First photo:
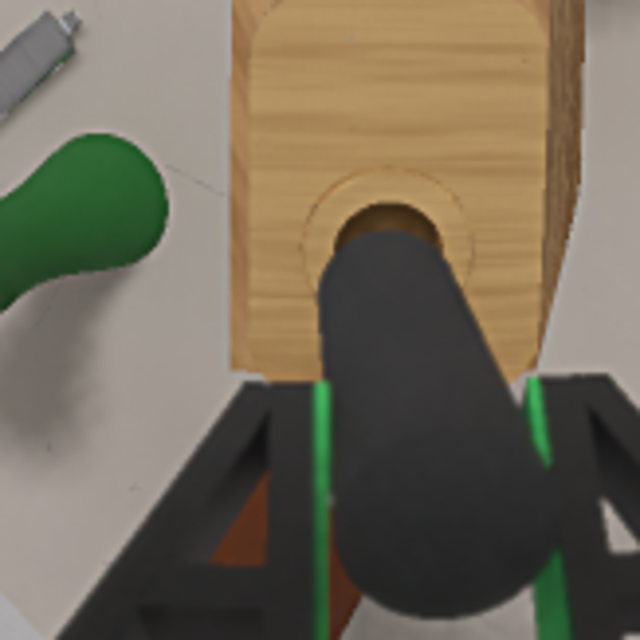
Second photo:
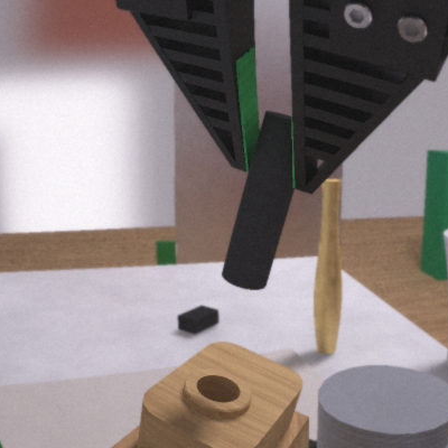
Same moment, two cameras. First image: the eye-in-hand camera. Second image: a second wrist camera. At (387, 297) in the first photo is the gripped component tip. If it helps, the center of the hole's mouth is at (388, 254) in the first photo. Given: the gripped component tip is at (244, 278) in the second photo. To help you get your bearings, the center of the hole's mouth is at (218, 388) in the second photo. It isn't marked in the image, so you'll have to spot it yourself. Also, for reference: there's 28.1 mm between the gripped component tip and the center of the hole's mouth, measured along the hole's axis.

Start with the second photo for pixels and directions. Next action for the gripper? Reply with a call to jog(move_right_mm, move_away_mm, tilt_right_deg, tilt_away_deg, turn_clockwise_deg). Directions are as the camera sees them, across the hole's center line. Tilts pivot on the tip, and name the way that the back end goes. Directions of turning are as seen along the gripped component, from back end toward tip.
jog(0.0, -4.9, -1, 0, 0)
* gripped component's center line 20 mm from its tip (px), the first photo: (412, 392)
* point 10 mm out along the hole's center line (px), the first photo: (394, 284)
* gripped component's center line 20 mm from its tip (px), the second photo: (266, 197)
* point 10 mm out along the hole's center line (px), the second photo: (226, 355)
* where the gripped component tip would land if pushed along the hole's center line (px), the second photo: (221, 377)
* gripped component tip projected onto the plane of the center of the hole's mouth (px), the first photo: (370, 210)
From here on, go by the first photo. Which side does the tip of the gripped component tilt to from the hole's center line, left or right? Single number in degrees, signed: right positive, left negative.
-1.2
